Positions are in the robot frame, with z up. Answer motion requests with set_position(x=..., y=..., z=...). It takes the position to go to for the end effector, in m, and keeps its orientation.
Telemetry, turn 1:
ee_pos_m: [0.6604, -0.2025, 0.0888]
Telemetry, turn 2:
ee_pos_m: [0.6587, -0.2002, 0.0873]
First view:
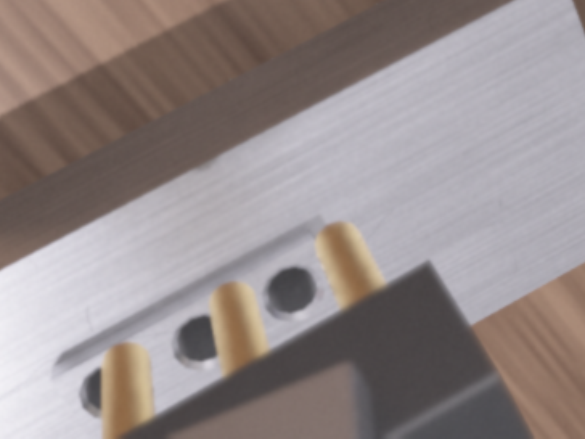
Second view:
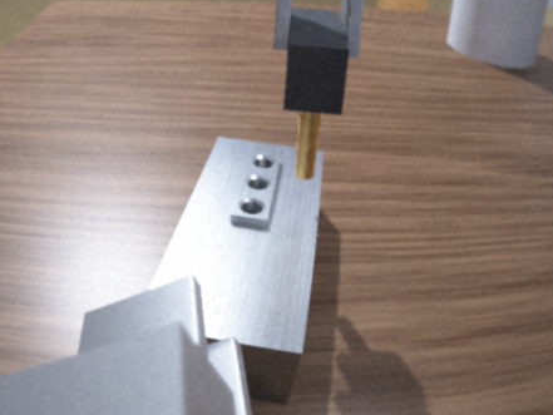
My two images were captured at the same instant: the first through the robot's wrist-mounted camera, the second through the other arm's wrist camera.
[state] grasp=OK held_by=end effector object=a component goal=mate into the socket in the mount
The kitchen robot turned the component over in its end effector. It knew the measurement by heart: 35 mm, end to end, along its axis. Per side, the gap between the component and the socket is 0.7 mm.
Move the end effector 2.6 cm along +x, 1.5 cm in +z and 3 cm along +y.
set_position(x=0.6847, y=-0.1702, z=0.1023)
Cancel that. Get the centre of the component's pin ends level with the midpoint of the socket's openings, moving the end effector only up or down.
set_position(x=0.6587, y=-0.2002, z=0.0706)
